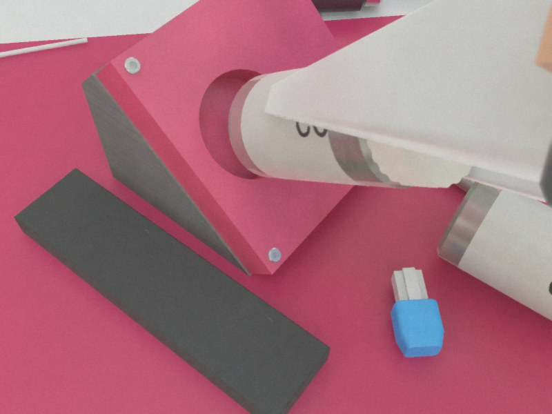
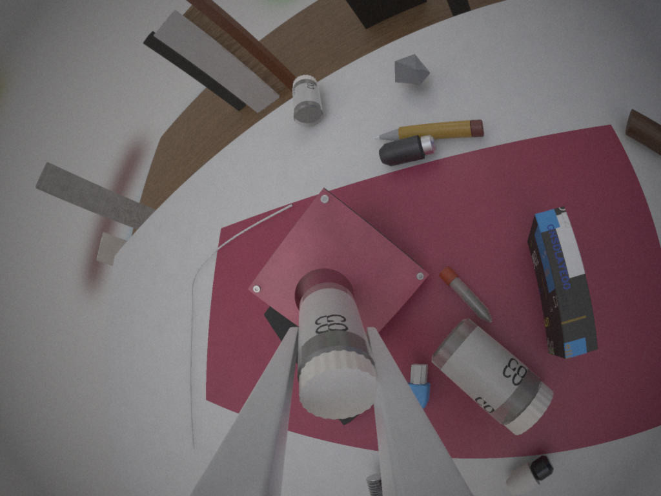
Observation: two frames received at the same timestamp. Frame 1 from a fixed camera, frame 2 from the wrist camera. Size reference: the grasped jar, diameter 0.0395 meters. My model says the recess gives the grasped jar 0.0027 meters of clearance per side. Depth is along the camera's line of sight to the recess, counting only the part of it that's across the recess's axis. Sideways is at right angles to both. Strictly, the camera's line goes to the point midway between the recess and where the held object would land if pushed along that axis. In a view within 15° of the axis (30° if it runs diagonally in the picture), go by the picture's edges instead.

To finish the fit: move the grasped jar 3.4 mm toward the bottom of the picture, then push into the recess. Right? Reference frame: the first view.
Not yet. That move goes the wrong way. Swing the grasped jar's back end 10 degrees toward the top of the picture, pivoting on its leading end. Move the grasped jar 3.4 mm toward the top of the picture. Then slide it straight in.
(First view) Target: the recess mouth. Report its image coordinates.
x=249, y=124
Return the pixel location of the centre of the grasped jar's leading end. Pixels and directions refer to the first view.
x=269, y=126
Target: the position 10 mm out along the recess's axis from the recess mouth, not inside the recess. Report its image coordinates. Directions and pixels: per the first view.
x=262, y=119
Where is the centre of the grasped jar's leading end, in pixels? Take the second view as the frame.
x=327, y=306
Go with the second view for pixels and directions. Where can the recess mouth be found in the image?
x=324, y=297
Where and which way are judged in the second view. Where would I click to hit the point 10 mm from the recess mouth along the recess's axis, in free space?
x=323, y=302
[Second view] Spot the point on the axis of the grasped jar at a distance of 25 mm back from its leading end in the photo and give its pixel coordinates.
x=330, y=326
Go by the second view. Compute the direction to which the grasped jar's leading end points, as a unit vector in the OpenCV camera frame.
[-0.08, -0.32, 0.95]
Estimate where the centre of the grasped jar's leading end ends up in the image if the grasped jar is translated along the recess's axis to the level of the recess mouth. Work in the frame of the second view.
x=327, y=300
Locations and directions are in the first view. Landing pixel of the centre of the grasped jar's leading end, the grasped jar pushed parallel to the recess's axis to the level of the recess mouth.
x=253, y=131
